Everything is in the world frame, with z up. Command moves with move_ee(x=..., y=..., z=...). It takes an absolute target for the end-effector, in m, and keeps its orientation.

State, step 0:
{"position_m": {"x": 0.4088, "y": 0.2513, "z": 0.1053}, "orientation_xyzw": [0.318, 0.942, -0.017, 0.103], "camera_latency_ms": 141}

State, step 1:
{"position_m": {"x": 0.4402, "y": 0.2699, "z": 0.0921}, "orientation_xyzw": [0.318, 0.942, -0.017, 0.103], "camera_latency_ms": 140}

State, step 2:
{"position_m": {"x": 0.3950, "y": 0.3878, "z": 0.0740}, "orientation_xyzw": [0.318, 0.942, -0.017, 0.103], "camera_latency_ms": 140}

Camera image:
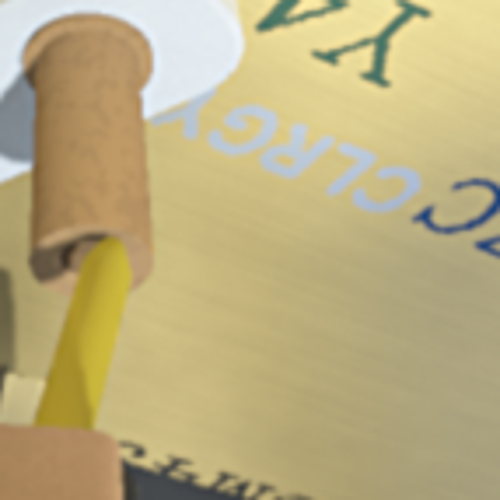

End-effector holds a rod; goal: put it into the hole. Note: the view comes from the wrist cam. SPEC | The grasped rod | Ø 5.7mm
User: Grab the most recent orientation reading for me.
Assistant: [0.318, 0.942, -0.017, 0.103]

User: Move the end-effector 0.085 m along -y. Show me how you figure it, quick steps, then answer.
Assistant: Now at {"x": 0.3950, "y": 0.3878, "z": 0.0740}
Move by {"x": 0.0000, "y": -0.0850, "z": 0.0000}
x: 0.3950 + 0.0000 = 0.3950
y: 0.3878 - 0.0850 = 0.3028
z: 0.0740 + 0.0000 = 0.0740
Final answer: move_ee(x=0.3950, y=0.3028, z=0.0740)

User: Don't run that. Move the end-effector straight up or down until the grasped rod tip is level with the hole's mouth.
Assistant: move_ee(x=0.3950, y=0.3878, z=0.0734)
